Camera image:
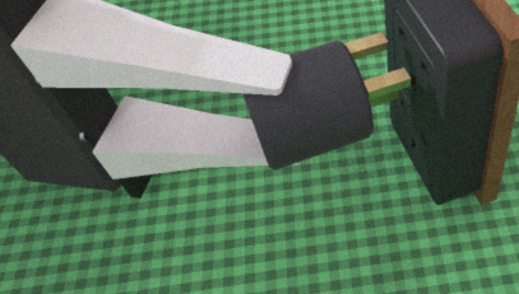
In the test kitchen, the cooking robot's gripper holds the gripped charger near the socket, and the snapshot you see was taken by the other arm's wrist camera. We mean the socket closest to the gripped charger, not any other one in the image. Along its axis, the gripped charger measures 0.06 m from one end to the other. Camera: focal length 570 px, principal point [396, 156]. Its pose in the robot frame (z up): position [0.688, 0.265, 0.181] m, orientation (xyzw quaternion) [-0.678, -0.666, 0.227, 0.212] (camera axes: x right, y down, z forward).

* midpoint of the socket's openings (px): [413, 69]
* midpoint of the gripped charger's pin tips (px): [397, 74]
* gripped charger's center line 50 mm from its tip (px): [278, 113]
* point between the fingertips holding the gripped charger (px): [296, 113]
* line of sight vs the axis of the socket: 73.3°
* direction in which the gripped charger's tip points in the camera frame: [0.92, -0.33, 0.21]
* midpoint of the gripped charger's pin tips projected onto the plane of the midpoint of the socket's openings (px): [413, 69]
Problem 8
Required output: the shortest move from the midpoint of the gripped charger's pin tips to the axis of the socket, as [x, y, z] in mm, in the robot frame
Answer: [-0.3, -0.1, -0.1]
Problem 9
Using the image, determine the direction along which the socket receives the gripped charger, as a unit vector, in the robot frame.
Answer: [-0.38, 0.92, 0.00]
